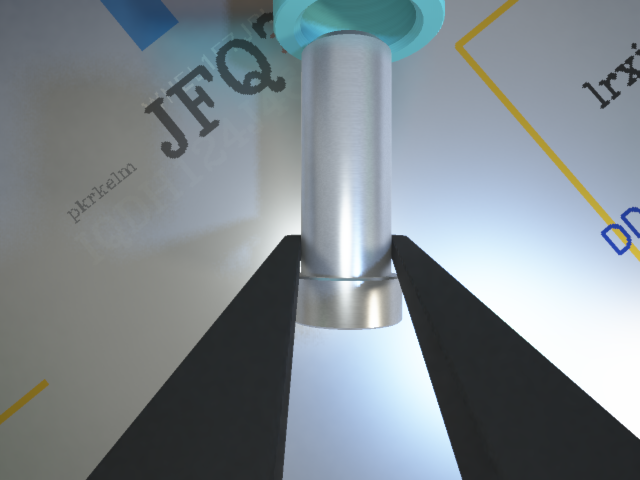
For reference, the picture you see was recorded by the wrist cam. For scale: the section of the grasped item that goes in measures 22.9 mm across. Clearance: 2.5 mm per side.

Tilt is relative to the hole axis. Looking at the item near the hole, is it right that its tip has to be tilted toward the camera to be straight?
No
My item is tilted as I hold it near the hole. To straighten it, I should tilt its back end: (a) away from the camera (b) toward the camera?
b
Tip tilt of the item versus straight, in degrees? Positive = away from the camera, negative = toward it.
-2°
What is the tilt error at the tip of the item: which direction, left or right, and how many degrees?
Right, 2°
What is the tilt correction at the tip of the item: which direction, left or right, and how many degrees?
Left, 2°
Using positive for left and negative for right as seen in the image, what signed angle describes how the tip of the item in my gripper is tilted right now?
-2°
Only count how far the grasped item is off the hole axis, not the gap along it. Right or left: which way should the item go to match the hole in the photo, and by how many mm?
Right, 3.0 mm
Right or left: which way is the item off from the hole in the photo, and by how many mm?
Left, 3.0 mm
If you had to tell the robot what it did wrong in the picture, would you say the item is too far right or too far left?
I'd say it's too far left.
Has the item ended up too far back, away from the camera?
Yes
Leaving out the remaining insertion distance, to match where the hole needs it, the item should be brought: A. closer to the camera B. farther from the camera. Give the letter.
A
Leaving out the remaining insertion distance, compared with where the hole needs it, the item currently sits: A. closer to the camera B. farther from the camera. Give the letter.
B
